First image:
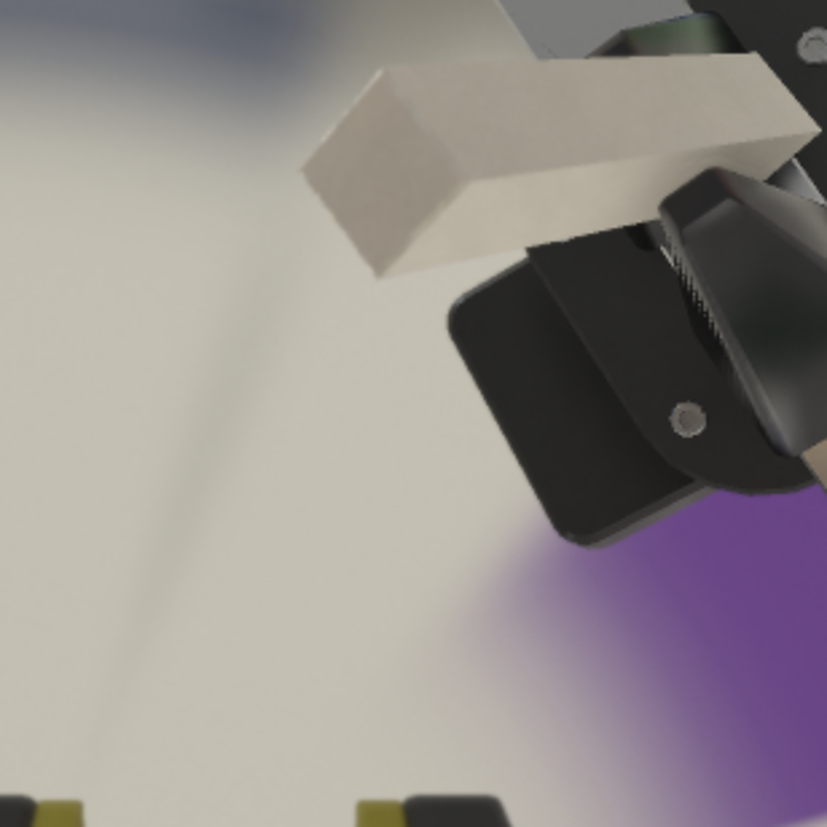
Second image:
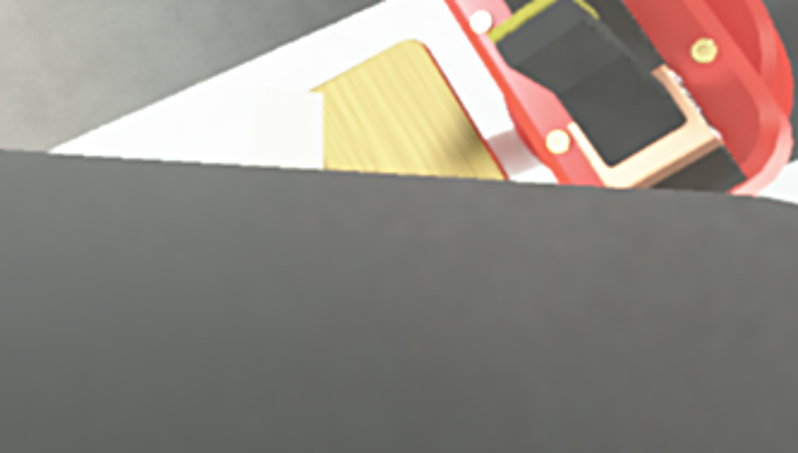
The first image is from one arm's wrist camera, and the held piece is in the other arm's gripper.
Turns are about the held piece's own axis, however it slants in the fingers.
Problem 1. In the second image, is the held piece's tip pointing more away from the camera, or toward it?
away

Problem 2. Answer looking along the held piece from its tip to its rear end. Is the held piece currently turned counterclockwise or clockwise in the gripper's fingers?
counterclockwise

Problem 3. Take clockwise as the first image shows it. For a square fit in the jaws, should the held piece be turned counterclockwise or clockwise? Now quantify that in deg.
4 deg clockwise
